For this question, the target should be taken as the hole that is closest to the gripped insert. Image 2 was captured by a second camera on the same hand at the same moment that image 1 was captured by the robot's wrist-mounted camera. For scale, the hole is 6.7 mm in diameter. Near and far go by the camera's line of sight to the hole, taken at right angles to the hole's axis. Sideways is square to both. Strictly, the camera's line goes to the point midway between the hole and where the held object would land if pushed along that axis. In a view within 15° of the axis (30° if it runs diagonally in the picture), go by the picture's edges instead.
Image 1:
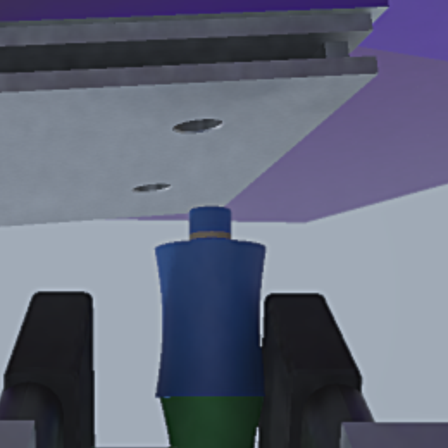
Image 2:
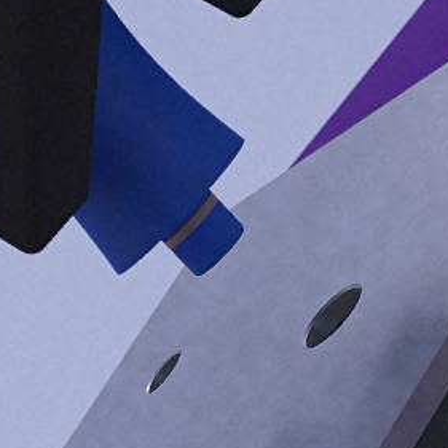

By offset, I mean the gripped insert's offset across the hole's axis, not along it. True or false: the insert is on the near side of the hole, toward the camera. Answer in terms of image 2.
False
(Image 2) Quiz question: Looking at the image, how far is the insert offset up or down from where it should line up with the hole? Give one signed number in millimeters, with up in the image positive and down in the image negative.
-2.0 mm
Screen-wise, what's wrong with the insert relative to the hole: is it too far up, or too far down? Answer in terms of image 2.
It's too far down on the screen.
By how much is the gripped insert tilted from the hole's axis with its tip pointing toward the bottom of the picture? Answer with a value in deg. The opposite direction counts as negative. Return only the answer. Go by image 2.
5
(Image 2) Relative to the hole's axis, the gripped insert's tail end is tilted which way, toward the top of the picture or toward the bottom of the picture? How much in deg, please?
Up, 5°
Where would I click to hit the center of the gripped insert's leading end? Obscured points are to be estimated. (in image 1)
(210, 210)
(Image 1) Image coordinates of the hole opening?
(198, 126)
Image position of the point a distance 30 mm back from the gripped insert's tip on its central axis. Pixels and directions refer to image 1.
(212, 430)
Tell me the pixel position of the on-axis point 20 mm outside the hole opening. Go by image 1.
(214, 271)
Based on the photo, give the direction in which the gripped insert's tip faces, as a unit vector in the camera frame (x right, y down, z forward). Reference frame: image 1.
[0.00, -0.99, 0.12]
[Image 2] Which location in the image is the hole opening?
(330, 316)
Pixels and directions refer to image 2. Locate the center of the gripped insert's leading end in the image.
(220, 252)
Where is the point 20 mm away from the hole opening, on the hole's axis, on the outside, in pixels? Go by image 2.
(160, 168)
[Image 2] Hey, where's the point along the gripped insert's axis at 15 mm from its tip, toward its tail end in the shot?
(99, 125)
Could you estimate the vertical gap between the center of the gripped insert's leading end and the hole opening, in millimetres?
11.2 mm
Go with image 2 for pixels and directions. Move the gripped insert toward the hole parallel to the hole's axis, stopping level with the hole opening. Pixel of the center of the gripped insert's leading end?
(310, 329)
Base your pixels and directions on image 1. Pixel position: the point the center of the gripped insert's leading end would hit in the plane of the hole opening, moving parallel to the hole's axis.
(201, 130)
